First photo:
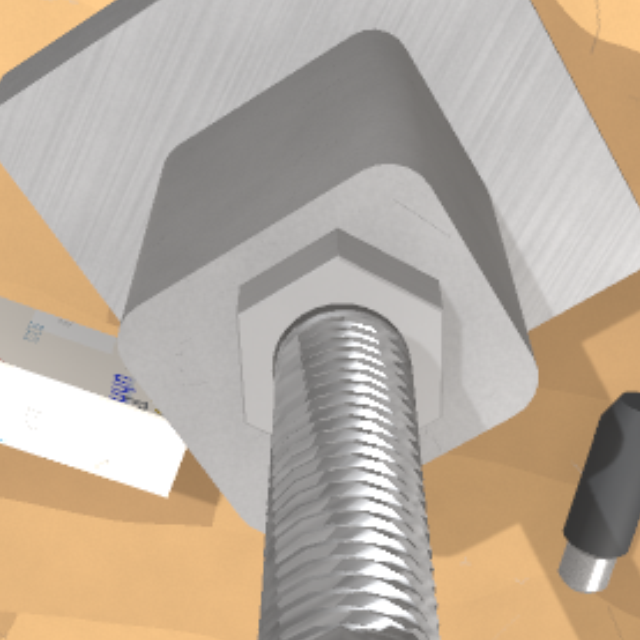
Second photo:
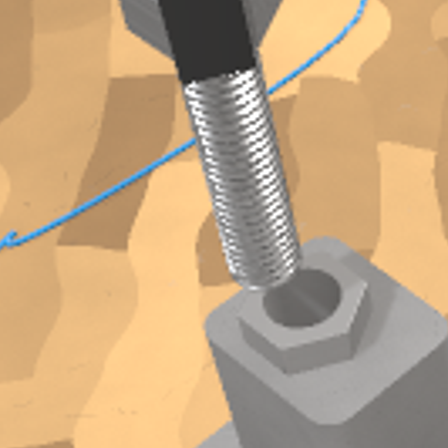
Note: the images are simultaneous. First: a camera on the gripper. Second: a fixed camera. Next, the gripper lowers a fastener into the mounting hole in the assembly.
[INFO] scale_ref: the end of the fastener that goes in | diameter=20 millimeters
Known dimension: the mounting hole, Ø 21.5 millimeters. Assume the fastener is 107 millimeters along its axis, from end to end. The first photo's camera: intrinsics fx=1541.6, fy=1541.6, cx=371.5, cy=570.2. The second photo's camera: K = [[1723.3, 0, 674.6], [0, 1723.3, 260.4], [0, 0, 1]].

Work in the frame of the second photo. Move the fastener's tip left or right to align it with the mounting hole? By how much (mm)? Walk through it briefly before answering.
Tip at (266, 265), mounting hole at (302, 297)
Gap along the axis ≈ 15.9 mm
Pushed straight in, it lands at (275, 303)
Its miss has a component of 27.1 px left
Scale that way ≈ 3.73 px/mm
Offset = 27.1 / 3.73 = 7.3 mm
Answer: Right, 7.3 mm
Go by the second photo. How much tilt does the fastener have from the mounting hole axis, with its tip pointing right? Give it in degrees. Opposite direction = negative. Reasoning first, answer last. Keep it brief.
Tip at (266, 265)
50 mm back along its center line: (234, 131)
If it were straight, that would be at (231, 131)
The difference has a component of 3.1 px right
At about 4.18 px/mm, that's 3.1 / 4.18 = 0.7 mm
Its back end leans asin(0.7 / 50) = 1° that way, so its tip points left
Answer: -1
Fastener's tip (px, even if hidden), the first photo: (344, 369)
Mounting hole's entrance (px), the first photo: (341, 368)
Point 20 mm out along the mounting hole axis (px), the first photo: (343, 428)
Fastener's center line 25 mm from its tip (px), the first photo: (345, 455)
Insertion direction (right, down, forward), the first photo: [-0.03, -0.54, 0.84]
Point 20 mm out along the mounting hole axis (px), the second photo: (291, 249)
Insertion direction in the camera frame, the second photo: [-0.01, 0.66, 0.75]
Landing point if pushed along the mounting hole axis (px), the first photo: (342, 324)
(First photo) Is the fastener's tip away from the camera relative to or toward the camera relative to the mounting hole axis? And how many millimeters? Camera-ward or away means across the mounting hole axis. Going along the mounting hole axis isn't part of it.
Toward, 7.3 mm
